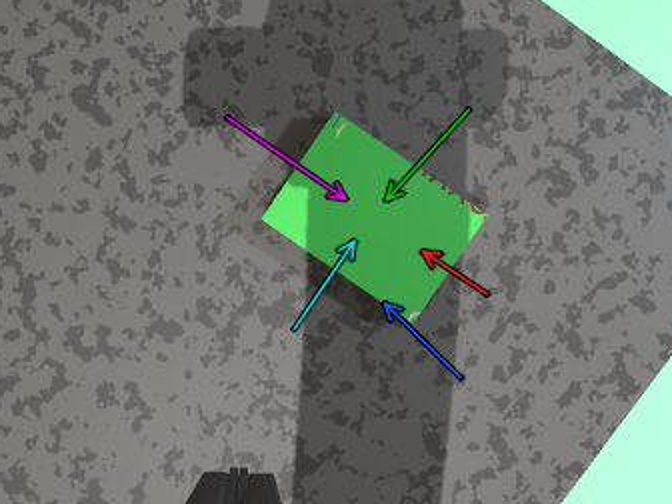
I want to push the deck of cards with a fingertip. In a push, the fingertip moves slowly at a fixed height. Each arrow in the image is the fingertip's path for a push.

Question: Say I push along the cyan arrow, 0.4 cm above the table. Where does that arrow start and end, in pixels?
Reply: From [294, 329] to [354, 241]

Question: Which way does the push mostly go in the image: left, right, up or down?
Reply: up

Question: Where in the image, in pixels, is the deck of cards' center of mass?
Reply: [372, 217]

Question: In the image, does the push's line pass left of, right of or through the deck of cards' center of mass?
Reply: Through it

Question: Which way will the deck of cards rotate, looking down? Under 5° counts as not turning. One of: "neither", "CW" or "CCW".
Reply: neither
